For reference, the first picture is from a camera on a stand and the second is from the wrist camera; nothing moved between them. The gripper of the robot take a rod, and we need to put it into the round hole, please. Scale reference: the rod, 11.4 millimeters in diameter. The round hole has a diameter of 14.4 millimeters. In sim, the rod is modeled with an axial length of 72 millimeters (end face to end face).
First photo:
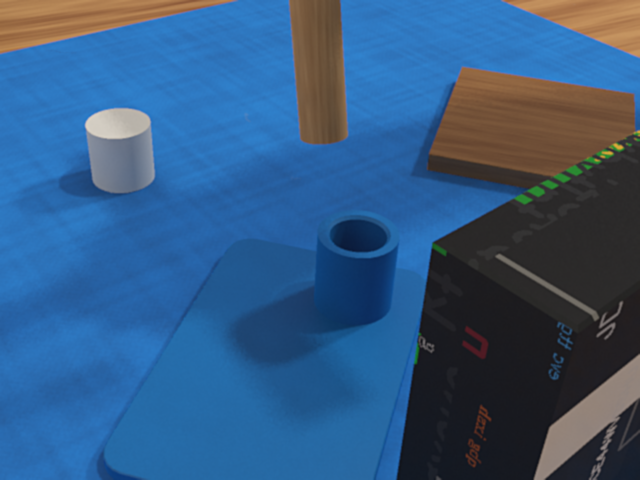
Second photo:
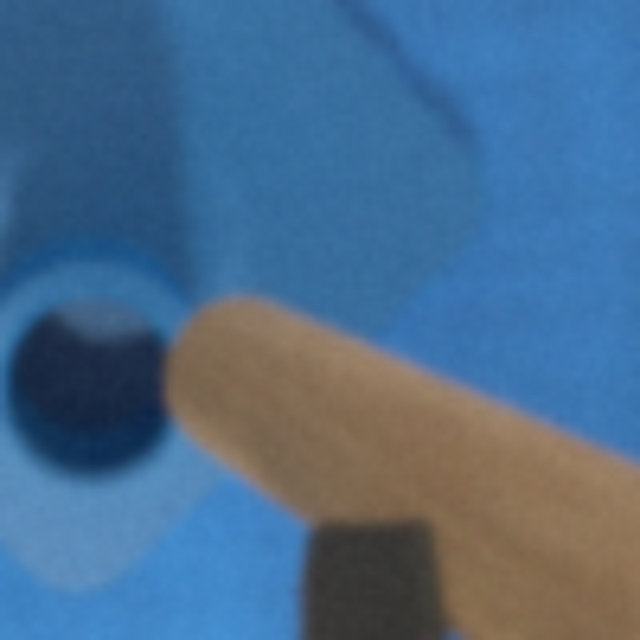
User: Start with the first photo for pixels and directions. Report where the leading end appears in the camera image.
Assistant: [323, 136]
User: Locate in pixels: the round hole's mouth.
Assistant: [358, 233]
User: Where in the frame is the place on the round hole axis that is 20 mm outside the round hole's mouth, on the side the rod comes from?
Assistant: [364, 163]
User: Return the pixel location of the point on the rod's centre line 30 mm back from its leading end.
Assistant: [315, 8]
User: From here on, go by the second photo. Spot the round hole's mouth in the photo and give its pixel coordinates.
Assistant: [91, 386]
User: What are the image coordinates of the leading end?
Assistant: [241, 377]
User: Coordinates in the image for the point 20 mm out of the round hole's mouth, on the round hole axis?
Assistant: [94, 434]
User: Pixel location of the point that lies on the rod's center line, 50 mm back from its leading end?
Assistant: [525, 542]
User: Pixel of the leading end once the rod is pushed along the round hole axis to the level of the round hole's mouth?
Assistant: [218, 329]
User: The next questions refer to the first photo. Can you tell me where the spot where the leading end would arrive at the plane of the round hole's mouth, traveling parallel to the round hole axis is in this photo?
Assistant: [319, 216]
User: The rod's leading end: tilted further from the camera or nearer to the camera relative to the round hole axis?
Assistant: Nearer
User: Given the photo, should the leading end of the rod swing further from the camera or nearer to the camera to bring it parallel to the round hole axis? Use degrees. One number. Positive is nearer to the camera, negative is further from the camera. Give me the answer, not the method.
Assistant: -9
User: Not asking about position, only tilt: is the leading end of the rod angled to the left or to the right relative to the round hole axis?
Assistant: Right
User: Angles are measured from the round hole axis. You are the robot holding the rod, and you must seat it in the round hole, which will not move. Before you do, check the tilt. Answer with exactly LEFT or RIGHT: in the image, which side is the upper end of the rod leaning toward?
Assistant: LEFT
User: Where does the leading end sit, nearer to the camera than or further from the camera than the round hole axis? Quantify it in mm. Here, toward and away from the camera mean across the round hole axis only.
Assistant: Further, 5.9 mm
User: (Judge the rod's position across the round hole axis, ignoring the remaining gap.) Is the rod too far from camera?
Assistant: Yes
